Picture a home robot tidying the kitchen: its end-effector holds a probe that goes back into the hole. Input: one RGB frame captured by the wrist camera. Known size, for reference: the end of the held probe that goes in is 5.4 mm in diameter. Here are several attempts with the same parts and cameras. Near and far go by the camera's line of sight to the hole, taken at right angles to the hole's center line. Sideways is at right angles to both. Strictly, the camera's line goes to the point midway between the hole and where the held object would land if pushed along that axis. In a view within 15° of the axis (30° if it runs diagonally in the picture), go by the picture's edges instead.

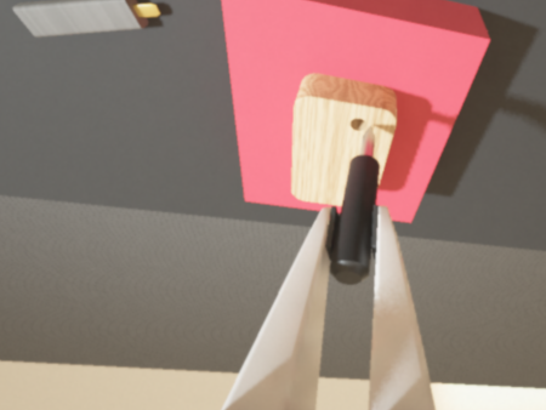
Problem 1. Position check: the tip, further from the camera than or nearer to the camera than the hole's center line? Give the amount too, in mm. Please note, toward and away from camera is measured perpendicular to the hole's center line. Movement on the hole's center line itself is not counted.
Nearer, 1.0 mm

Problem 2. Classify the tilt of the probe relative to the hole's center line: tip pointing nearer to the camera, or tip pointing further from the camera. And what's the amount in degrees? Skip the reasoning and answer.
Further, 2°

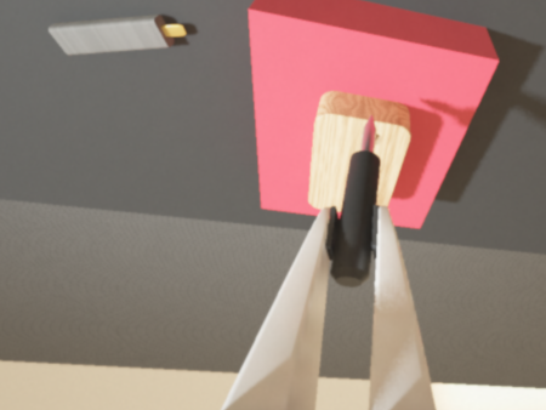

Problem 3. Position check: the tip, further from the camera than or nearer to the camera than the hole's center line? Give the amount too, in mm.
Nearer, 16.4 mm

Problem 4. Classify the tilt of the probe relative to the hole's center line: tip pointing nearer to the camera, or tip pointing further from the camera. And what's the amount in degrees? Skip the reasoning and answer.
Nearer, 4°

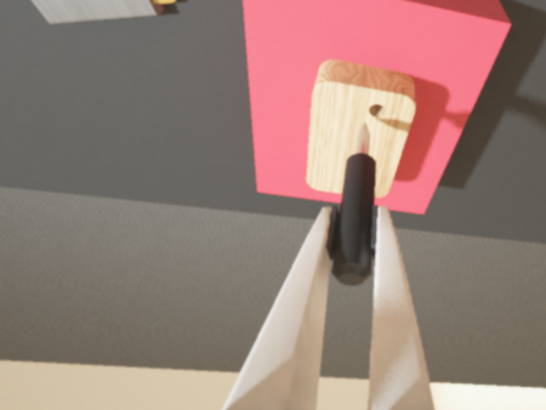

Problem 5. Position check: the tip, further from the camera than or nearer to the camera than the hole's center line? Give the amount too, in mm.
Further, 3.0 mm

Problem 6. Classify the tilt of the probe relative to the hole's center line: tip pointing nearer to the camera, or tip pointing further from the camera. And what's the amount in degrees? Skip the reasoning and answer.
0°

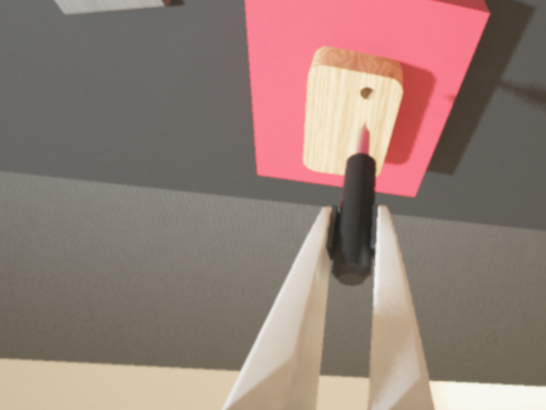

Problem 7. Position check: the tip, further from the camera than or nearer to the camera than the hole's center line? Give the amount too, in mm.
0.0 mm

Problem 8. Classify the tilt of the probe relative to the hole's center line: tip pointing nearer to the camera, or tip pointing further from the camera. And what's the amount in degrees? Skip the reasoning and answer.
0°

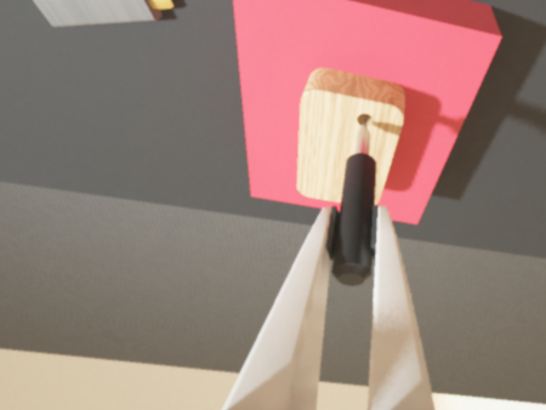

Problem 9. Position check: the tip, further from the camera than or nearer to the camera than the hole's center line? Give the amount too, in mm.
Further, 0.2 mm

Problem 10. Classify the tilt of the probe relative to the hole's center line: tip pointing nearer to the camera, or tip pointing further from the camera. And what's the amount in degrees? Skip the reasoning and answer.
0°

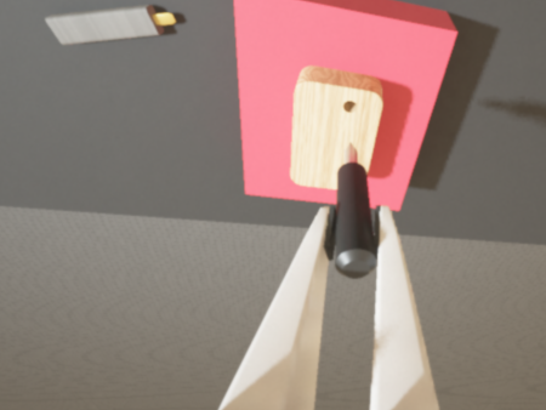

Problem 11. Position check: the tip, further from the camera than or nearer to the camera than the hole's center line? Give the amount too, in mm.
Further, 0.5 mm

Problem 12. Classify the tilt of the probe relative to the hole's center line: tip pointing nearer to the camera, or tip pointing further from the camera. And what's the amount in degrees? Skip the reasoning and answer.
Further, 7°

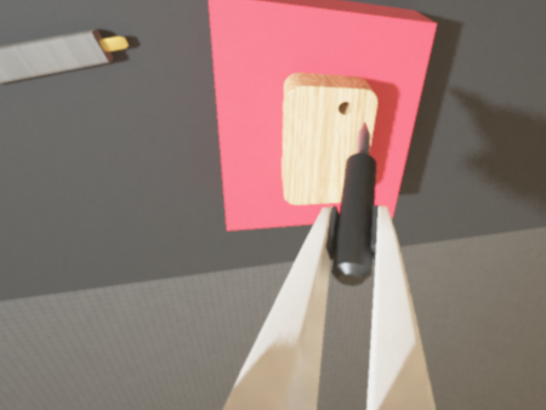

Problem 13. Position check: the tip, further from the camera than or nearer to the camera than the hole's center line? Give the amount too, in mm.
Nearer, 3.3 mm

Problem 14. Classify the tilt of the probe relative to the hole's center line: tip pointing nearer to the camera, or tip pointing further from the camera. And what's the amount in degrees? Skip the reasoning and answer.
Nearer, 4°

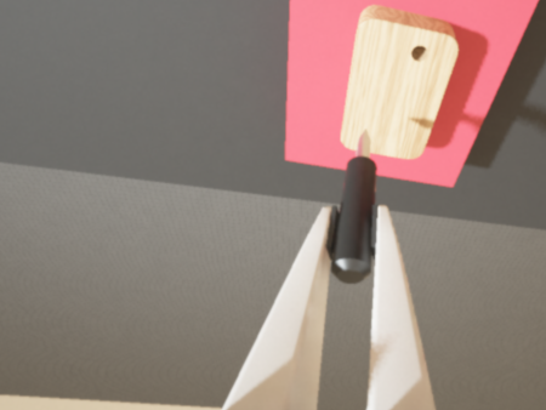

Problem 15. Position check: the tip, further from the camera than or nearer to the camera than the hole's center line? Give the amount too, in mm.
Further, 25.0 mm

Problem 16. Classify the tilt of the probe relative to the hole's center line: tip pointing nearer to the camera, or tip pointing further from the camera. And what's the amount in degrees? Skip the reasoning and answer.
0°
